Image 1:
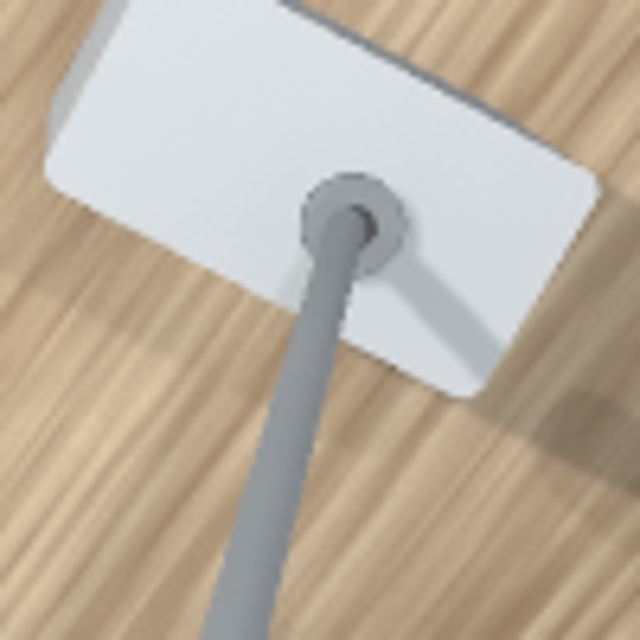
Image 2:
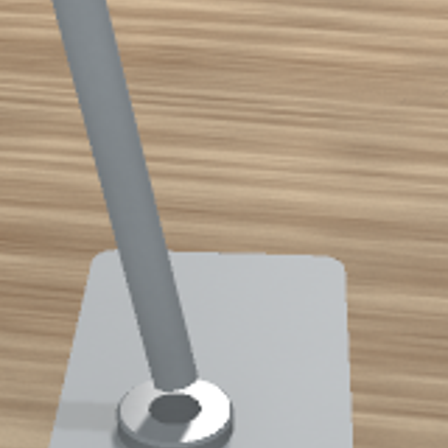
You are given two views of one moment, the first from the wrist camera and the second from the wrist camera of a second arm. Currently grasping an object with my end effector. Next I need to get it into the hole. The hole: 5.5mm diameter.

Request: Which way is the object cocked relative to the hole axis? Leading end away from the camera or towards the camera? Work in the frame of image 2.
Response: Towards
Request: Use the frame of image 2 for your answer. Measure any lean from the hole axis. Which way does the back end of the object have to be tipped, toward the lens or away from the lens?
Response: Toward the lens
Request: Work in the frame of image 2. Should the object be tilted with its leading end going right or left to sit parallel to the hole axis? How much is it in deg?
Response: 12° left
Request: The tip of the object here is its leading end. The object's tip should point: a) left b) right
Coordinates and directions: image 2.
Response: a
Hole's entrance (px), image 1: (354, 228)
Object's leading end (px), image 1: (345, 226)
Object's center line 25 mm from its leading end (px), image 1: (324, 306)
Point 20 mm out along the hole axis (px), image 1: (381, 268)
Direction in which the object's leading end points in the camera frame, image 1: [0.21, -0.35, 0.91]
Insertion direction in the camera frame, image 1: [-0.01, -0.23, 0.97]
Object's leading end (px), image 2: (176, 380)
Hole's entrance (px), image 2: (175, 408)
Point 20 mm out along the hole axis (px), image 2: (171, 239)
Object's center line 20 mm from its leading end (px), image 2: (129, 198)
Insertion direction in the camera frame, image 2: [-0.02, 0.77, 0.64]
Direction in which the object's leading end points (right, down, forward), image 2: [0.20, 0.83, 0.51]
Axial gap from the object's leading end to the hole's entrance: 2.5 mm
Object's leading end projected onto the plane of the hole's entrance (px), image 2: (176, 399)
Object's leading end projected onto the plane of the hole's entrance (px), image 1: (342, 221)
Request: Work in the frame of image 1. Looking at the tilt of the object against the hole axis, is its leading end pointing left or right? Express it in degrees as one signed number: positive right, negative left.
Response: 13
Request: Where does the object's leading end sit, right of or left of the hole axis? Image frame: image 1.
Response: Left
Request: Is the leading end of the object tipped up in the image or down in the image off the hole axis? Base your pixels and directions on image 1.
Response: Up
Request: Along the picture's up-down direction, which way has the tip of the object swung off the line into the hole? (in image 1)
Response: Upward
